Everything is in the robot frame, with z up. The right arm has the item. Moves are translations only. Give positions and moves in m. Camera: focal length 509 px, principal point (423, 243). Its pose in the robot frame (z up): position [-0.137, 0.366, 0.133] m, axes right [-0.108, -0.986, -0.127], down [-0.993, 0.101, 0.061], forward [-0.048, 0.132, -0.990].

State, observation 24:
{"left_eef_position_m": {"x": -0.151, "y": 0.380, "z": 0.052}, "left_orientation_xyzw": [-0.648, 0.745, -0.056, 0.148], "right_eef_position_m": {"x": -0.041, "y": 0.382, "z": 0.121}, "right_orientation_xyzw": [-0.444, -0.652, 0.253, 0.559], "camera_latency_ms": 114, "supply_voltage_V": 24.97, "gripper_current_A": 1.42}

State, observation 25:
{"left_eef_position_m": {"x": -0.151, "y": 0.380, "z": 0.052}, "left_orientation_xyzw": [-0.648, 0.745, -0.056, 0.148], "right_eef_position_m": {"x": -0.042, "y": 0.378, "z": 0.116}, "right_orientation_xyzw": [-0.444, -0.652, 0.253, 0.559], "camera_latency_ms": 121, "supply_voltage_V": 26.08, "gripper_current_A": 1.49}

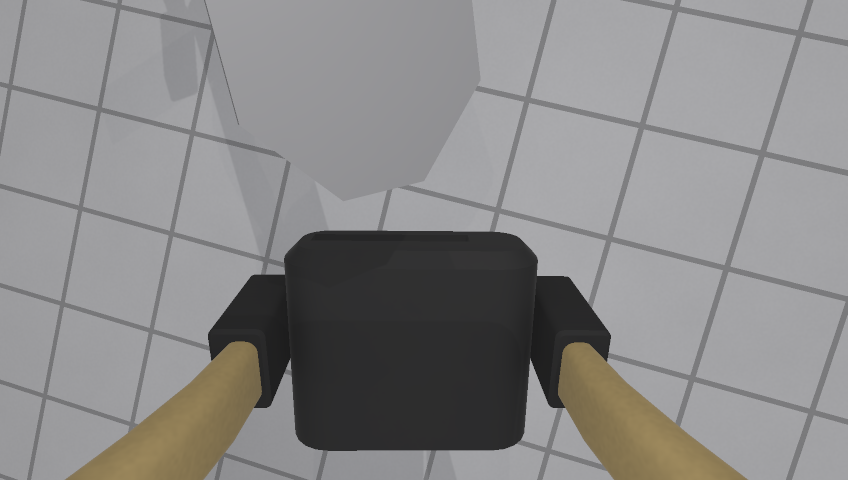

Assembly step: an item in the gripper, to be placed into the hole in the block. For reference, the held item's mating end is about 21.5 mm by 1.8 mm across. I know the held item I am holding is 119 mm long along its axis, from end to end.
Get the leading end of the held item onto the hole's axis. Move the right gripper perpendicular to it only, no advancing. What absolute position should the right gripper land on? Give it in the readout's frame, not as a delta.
{"x": -0.036, "y": 0.382, "z": 0.090}
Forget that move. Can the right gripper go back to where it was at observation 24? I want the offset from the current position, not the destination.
{"x": 0.001, "y": 0.004, "z": 0.005}
